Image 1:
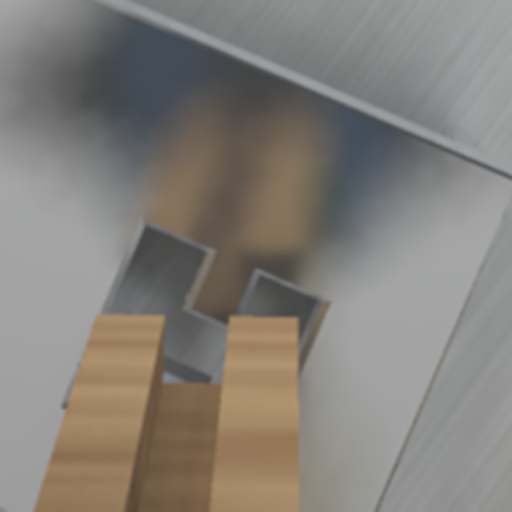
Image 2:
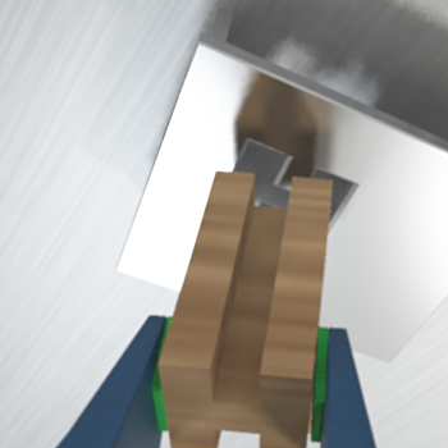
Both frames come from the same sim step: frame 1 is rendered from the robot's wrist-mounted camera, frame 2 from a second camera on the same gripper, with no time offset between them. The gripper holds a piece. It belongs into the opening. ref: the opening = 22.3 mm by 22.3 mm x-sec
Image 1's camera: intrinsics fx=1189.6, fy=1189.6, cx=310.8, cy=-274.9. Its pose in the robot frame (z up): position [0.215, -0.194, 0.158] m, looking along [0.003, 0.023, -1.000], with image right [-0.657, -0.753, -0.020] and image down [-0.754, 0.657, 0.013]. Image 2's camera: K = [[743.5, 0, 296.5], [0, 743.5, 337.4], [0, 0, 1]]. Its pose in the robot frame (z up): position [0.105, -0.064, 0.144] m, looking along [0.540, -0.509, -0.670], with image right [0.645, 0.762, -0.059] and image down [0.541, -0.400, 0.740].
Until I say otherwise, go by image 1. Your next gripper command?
Swing the piece's rear end 2° left, pivoting on its tip. Turn it 22° clockwise, as seen from its rear end. Move the piece 1.3 mm left and 2.0 mm toward the camera. Then push it straight in.
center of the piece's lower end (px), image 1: [194, 415]
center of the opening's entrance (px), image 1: [195, 354]
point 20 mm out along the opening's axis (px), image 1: [171, 464]
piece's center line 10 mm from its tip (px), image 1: [186, 476]
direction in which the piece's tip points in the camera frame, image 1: [-0.01, -0.03, 1.00]
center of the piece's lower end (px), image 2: [272, 222]
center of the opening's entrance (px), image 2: [280, 206]
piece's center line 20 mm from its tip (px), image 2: [259, 292]
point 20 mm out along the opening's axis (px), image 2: [272, 272]
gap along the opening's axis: 8.0 mm
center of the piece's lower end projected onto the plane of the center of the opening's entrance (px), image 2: [276, 196]
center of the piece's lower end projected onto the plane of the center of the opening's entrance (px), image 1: [203, 374]

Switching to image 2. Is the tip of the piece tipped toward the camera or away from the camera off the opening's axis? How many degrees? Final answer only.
away, 1°
